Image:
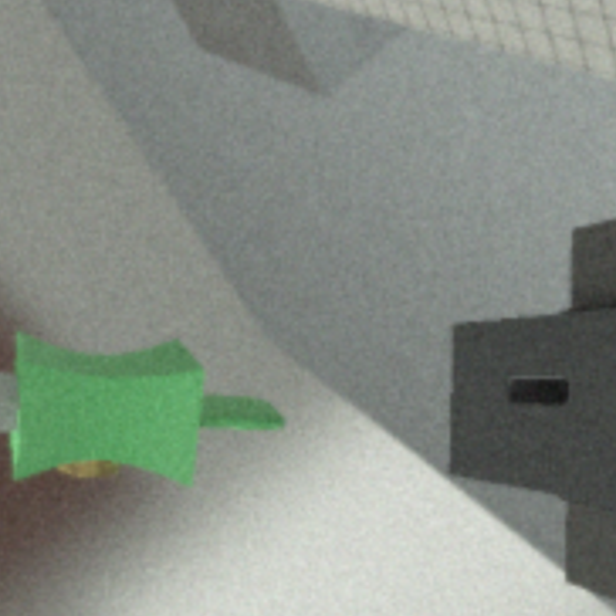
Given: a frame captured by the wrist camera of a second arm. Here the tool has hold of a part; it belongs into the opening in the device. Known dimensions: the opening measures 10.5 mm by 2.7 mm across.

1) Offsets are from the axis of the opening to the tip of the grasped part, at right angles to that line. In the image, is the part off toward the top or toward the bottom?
Bottom
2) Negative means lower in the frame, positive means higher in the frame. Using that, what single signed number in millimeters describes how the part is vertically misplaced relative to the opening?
-4 mm
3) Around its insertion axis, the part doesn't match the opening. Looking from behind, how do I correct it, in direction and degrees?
Counter-clockwise by 16.2°
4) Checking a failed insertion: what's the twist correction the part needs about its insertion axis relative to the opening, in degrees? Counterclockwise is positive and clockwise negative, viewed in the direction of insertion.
16.2°
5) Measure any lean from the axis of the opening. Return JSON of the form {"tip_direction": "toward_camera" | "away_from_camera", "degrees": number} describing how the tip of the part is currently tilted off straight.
{"tip_direction": "toward_camera", "degrees": 2.5}
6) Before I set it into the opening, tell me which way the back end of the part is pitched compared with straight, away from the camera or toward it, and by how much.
Away from the camera by 2.5°
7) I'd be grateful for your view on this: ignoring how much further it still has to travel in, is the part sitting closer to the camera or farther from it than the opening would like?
farther
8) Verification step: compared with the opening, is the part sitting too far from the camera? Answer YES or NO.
YES
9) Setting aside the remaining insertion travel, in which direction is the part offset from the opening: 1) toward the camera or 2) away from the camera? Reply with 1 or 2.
2
